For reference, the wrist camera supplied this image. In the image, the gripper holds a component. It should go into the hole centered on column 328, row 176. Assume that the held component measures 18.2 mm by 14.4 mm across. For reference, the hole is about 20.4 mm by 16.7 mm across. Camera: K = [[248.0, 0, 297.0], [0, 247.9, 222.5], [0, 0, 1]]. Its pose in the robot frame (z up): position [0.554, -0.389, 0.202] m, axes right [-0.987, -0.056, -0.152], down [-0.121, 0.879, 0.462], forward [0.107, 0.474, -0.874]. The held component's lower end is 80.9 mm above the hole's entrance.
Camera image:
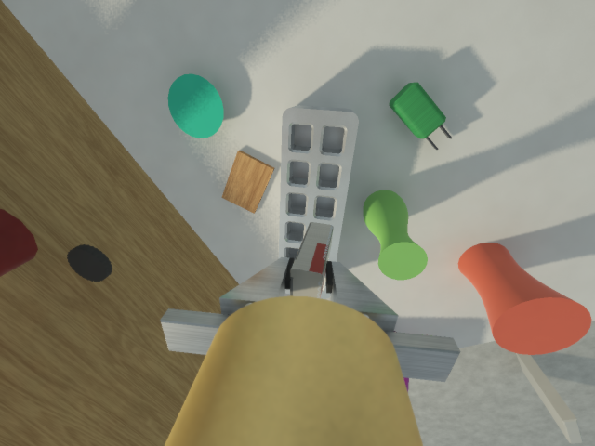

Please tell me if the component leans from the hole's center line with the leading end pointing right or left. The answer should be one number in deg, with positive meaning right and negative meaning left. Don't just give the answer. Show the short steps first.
Leading end at (320, 236)
30 mm back along its center line: (310, 267)
If it were straight, that would be at (316, 266)
The difference has a component of 5.0 px left
At about 2.01 px/mm, that's 5.0 / 2.01 = 2.5 mm
Its rear end leans asin(2.5 / 30) = 5° that way, so its leading end points right
Answer: 5
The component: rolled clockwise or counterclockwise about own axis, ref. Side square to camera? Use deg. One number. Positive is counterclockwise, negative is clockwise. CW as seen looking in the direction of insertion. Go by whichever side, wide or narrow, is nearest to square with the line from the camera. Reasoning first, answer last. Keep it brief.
Across its leading end, its midline runs from (308, 234) to (332, 238)
Square to the camera, that would run from (308, 232) to (331, 239)
So it's rolled about 9° counterclockwise
Answer: 9
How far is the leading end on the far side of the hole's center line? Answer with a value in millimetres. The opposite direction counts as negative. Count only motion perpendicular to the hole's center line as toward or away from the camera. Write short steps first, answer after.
Leading end at (320, 236), hole at (328, 176)
Gap along the axis ≈ 80.9 mm
Pushed straight in, it lands at (326, 189)
Its miss has a component of 13.3 px away from the camera
Scale that way ≈ 1.1 px/mm
Offset = 13.3 / 1.1 = 12.1 mm
Answer: 12.1
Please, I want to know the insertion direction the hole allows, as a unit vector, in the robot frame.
[0.00, 0.00, -1.00]
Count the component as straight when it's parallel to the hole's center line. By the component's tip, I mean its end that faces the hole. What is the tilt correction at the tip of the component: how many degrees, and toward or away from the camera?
2° away from the camera
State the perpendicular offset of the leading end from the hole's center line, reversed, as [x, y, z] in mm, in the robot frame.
[-0.2, -12.1, 0.0]
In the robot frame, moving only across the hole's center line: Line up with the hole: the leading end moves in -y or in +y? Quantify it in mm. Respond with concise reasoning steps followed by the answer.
Move right ≈ 0.0 mm, along [-1.00, 0.02, 0.00]
Move away from the camera ≈ -12.1 mm, along [0.02, 1.00, 0.00]
y: 0.0 × 0.02 + -12.1 × 1.0 = -12.1 mm
Answer: -y, 12.1 mm
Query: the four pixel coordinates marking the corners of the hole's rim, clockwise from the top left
(320, 164), (339, 166), (336, 188), (317, 186)
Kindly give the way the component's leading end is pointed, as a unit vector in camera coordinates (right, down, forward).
[0.24, -0.49, 0.84]
